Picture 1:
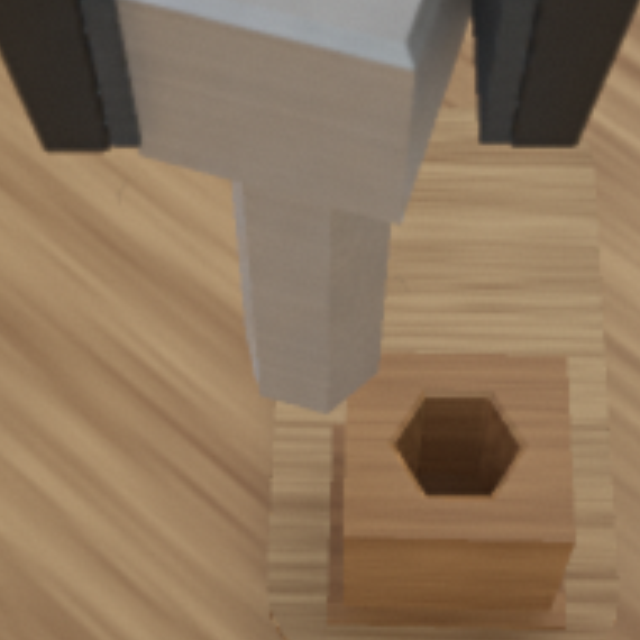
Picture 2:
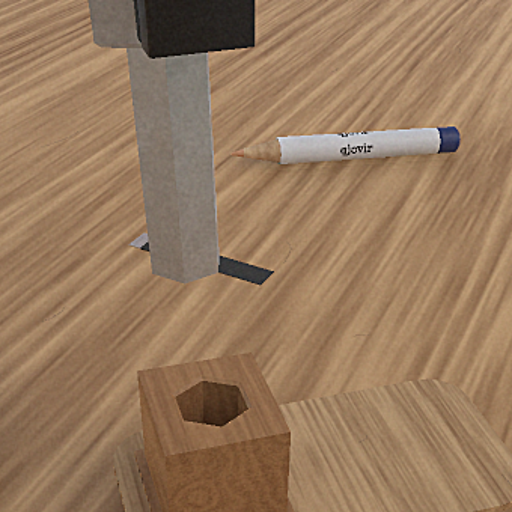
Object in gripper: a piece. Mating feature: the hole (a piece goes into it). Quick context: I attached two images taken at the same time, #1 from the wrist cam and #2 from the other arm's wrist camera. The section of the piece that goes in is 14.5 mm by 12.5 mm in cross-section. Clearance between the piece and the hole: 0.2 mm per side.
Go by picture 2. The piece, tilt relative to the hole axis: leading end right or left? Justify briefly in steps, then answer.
Leading end at [186, 262]
30 mm back along its center line: [173, 112]
If it were straight, that would be at [179, 110]
The difference has a component of 6.1 px left
At about 5.91 px/mm, that's 6.1 / 5.91 = 1.0 mm
Its tail end leans asin(1.0 / 30) = 2° that way, so its leading end points right
=> Right
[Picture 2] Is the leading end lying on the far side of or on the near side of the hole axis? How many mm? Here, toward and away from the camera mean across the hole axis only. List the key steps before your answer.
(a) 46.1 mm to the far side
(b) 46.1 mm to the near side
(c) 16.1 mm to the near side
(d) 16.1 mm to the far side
Picture 2: leading end at [186, 262], hole at [211, 400]
Picture 1: leading end at [311, 352], hole at [458, 443]
Let g be the gap along the axis, d the offset away from picture 2's camera, and s the offset to the right in picture 2
s ≈ -4.0 mm
In picture 2 it looks 26.7 mm out along the axis: 0.77 g + 0.64 d + 0.01 s = 26.7
In picture 1 it looks -16.4 mm across the axis (right is positive): -1.0 d + 0.07 s = -16.4
Solving: g = 21.3 mm, d = 16.1 mm
=> d
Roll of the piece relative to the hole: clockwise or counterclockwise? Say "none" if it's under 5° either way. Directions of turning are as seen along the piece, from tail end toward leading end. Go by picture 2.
Clockwise
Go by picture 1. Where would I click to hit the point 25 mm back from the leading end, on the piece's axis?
[310, 223]
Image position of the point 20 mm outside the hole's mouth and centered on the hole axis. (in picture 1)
[471, 359]
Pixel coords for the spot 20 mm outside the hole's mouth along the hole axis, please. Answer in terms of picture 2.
[209, 315]
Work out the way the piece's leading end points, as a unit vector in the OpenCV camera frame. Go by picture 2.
[-0.03, 0.75, 0.66]
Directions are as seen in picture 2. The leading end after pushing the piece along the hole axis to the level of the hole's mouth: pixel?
[190, 352]
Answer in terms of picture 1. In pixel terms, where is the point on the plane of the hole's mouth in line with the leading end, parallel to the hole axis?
[315, 443]
